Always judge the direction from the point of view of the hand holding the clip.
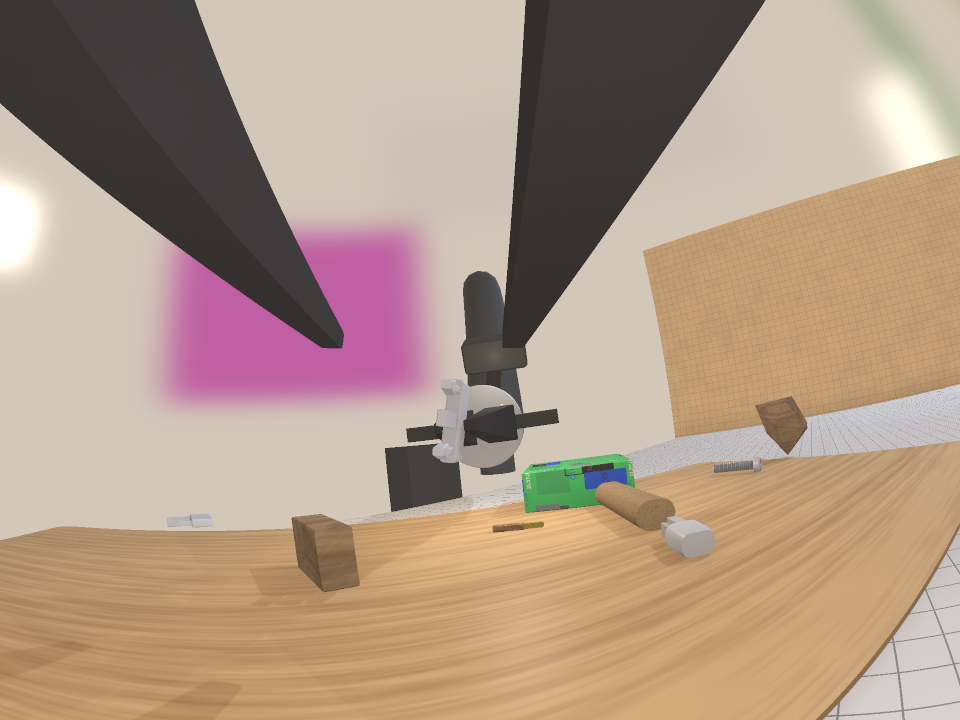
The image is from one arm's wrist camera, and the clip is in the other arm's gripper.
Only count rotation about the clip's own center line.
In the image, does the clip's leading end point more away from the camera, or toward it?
toward
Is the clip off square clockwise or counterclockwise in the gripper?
counterclockwise
